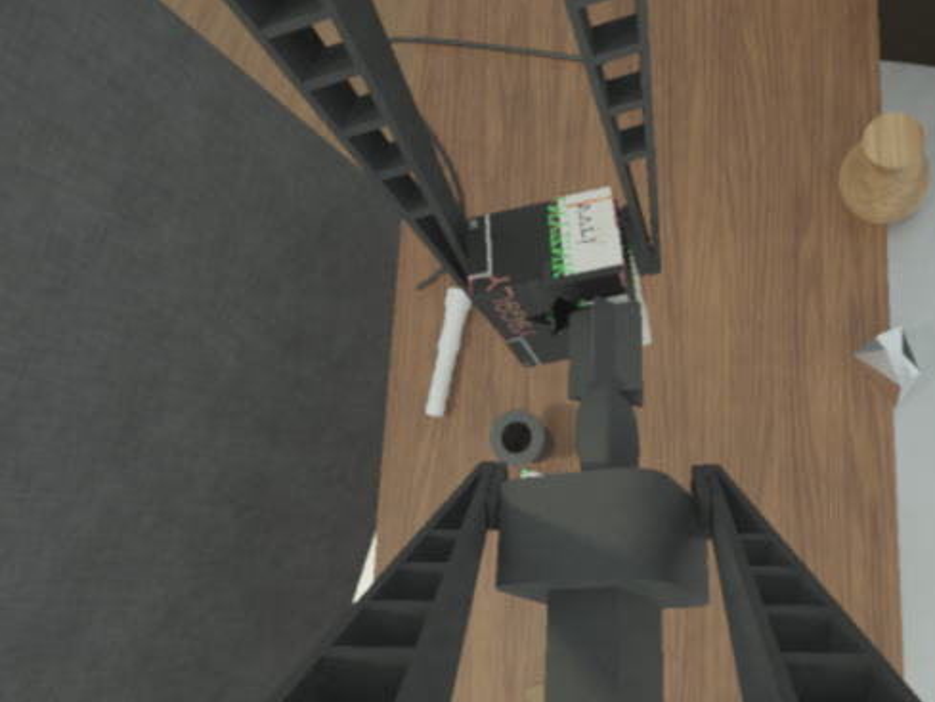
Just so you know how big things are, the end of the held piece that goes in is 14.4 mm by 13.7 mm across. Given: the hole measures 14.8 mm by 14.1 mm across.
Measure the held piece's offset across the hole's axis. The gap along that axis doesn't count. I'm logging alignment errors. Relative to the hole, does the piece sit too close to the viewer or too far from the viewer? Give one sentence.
It sits too close to the viewer.
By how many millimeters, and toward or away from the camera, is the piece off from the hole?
2.0 mm toward the camera.
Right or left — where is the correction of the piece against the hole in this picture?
Left
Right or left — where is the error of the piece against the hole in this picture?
Right
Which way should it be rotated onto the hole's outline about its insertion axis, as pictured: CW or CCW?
CW
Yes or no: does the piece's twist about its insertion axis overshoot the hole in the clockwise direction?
No
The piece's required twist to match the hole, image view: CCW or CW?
CW
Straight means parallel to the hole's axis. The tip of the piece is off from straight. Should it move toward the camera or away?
away
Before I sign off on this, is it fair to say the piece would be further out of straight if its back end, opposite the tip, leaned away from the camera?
Yes
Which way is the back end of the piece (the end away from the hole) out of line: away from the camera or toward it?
Away from the camera
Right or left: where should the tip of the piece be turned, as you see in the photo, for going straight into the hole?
left
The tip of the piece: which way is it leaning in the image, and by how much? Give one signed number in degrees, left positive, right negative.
-6°
